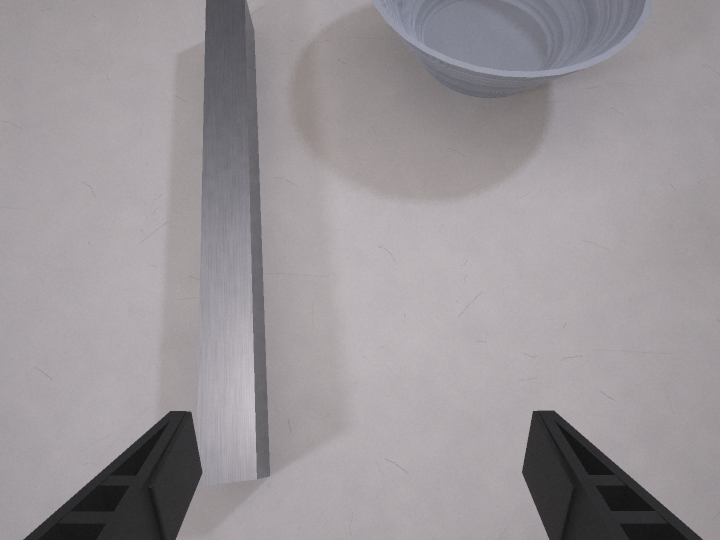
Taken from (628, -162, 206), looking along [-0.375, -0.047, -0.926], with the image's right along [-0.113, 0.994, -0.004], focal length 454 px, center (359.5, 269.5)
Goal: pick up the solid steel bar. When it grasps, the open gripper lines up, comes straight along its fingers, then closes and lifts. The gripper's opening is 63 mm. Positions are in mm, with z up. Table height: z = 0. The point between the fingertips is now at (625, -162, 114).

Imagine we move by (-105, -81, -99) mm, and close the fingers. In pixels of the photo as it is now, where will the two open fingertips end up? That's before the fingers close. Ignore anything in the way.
(156, 199) and (285, 199)

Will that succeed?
Yes
